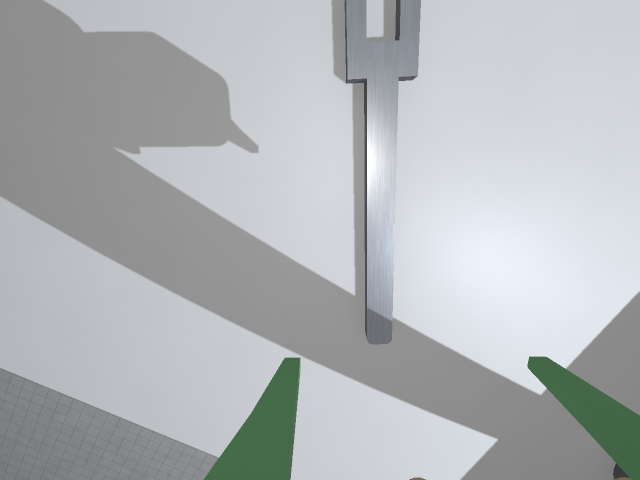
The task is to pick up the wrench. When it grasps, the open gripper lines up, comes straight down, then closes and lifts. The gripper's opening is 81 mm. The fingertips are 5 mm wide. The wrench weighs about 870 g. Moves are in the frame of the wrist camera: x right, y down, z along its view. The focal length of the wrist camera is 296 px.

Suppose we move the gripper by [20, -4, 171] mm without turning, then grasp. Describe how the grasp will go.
It swings in the fingers, since they grip too far from its center of mass.

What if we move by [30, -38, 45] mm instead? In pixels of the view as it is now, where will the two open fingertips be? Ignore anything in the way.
[364, 250] and [524, 249]

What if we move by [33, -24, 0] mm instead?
[393, 293] and [621, 292]

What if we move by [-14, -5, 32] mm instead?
[274, 322] and [449, 321]

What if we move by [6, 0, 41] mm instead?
[317, 327] and [481, 327]
